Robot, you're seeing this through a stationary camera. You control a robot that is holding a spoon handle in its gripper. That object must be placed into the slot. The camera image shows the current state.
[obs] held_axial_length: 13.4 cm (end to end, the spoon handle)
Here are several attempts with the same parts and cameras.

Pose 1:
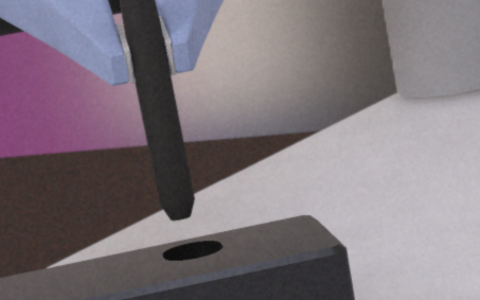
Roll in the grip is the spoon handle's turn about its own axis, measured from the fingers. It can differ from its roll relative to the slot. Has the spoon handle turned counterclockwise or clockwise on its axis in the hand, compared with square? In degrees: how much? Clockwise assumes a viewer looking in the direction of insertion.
0.0°
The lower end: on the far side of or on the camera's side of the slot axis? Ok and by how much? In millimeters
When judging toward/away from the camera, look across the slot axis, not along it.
camera's side, 0.2 mm
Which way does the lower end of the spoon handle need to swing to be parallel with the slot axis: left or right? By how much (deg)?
left, 0.2°

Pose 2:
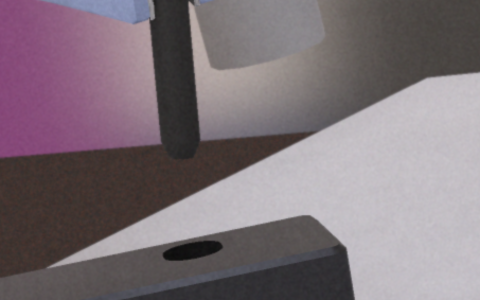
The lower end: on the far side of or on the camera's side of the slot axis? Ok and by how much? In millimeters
far side, 0.1 mm
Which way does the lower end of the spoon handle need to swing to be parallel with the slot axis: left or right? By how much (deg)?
right, 5.6°

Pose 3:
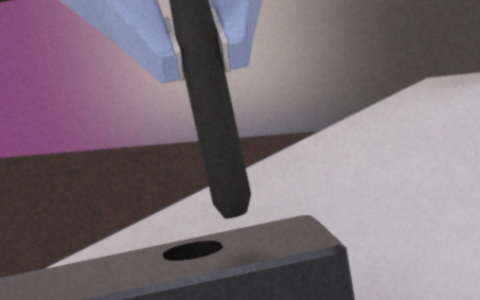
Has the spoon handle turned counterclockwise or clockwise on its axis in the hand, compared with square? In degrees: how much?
clockwise, 28.8°
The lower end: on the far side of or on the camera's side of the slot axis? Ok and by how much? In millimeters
far side, 1.9 mm
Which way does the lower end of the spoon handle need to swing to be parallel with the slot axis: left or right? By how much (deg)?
left, 1.8°

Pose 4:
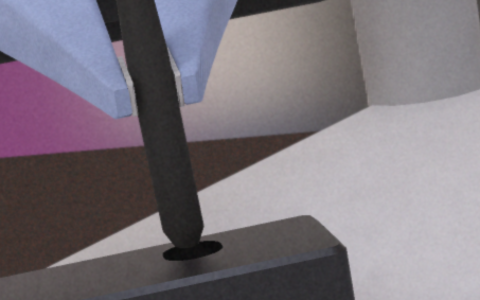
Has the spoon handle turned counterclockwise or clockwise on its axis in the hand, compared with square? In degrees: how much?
counterclockwise, 25.6°
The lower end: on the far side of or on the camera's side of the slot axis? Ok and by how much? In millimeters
far side, 1.4 mm
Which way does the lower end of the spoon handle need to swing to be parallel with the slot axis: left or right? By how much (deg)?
left, 0.9°

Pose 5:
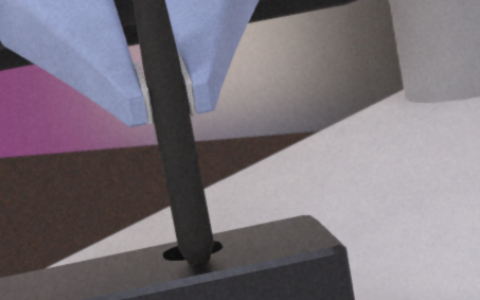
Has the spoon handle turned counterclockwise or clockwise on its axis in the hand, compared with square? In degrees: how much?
clockwise, 3.0°
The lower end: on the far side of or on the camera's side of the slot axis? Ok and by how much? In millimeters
camera's side, 12.0 mm
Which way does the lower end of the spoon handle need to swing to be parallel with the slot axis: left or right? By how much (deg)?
0.0°

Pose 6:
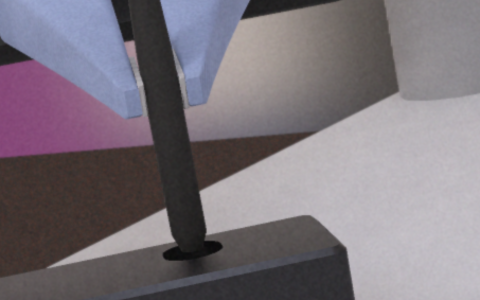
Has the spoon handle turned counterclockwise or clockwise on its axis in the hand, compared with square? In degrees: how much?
0.0°
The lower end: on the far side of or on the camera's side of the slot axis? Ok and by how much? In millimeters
0.0 mm
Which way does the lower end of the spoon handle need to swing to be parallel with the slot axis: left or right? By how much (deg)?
0.0°

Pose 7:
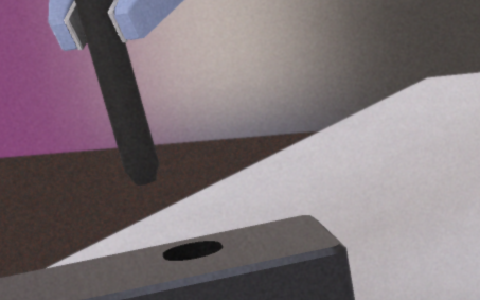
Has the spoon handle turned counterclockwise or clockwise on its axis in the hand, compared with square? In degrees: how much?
counterclockwise, 30.1°
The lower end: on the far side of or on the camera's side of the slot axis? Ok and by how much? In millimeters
camera's side, 0.9 mm
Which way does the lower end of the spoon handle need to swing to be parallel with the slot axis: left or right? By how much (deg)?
left, 4.4°

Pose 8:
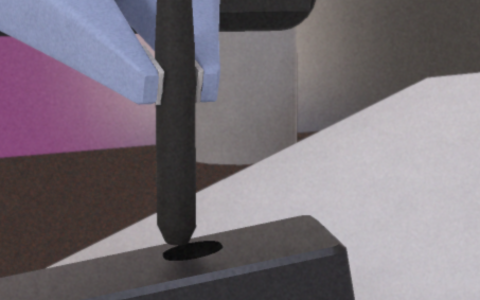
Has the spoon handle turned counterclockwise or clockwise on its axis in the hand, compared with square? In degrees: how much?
0.0°
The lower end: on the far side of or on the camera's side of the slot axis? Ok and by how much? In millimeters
far side, 2.1 mm
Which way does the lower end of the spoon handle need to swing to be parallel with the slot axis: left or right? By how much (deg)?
right, 10.3°
